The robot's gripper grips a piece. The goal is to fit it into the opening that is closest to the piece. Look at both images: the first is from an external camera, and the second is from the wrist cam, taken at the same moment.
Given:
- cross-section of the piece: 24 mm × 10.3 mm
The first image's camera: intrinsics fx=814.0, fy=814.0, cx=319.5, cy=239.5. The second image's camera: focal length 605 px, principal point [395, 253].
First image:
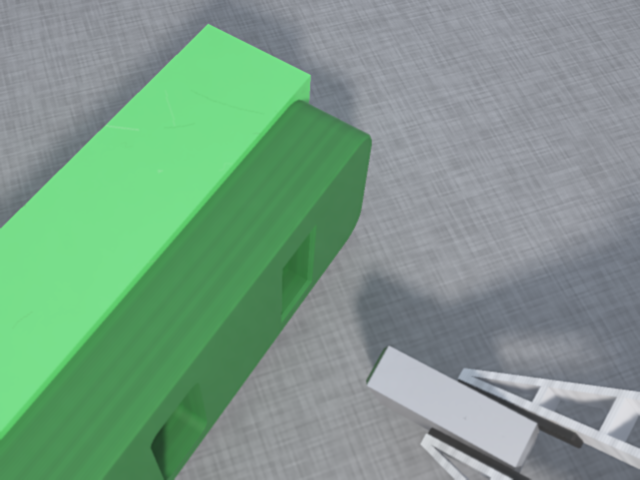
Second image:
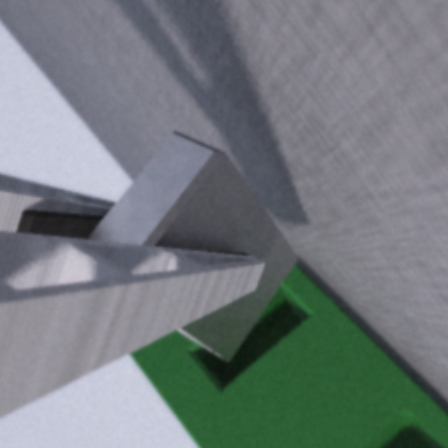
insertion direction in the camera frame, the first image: [-0.85, -0.47, 0.25]
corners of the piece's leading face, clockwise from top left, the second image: [261, 246], [293, 262], [230, 356], [197, 337]
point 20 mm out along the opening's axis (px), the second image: [225, 295]
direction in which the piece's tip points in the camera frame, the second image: [0.16, 0.44, 0.89]
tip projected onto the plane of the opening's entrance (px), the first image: [274, 311]
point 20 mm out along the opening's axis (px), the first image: [366, 314]
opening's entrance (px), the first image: [298, 275]
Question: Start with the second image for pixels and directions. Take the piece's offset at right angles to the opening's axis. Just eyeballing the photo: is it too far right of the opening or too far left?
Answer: It's too far right.
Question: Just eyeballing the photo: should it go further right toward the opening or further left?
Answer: It should go further left.
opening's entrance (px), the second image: [250, 331]
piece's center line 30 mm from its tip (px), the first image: [496, 436]
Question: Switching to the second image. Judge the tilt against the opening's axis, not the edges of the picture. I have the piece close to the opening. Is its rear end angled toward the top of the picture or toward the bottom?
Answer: Bottom
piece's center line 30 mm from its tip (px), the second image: [173, 227]
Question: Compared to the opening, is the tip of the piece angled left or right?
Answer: Right.
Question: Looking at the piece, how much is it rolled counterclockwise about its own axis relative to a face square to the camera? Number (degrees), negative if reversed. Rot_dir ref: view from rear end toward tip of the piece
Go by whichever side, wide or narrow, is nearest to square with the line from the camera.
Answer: 13.9
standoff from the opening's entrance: 31 mm
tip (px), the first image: [381, 374]
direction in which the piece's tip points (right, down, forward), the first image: [-0.84, -0.41, 0.34]
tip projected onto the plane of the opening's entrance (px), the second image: [283, 356]
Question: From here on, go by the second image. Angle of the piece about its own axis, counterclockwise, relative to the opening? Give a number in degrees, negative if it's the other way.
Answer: 16.2
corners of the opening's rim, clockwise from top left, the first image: [314, 228], [310, 282], [283, 318], [284, 268]
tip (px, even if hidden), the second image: [246, 299]
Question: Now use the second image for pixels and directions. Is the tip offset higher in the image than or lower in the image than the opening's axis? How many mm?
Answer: lower, 7 mm
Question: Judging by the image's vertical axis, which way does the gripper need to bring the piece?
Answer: Up
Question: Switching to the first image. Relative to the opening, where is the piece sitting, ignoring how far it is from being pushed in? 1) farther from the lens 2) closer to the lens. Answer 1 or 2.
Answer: 2
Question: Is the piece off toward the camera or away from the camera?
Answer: toward the camera
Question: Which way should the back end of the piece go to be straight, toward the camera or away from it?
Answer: Away from the camera, by 6.1°.
